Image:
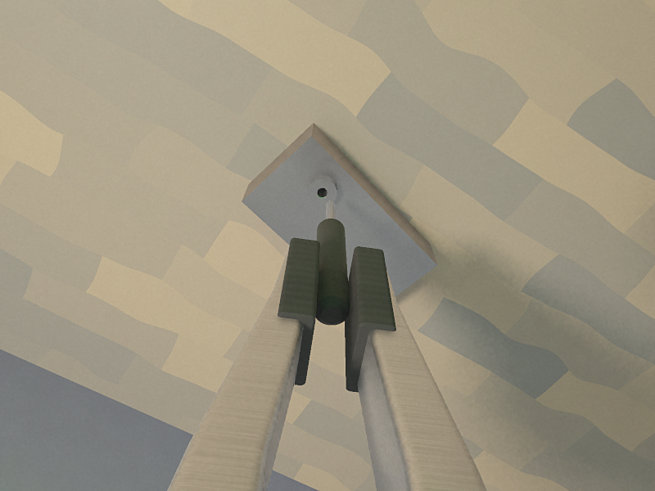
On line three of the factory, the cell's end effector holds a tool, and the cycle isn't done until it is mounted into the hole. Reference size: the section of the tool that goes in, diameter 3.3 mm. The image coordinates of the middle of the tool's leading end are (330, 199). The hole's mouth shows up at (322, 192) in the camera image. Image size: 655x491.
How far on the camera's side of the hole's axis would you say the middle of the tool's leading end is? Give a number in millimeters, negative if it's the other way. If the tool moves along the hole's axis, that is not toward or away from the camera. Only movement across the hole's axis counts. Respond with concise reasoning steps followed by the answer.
Tip at (330, 199), hole at (322, 192)
Gap along the axis ≈ 6.1 mm
Pushed straight in, it lands at (330, 193)
Its miss has a component of 0.1 px away from the camera
Scale that way ≈ 2.45 px/mm
Offset = 0.1 / 2.45 = 0.0 mm
Answer: 0.0
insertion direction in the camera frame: [0.02, -0.46, 0.89]
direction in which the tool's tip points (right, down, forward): [0.00, -0.48, 0.88]
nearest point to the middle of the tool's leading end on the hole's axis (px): (321, 199)
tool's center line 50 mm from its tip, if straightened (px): (328, 267)
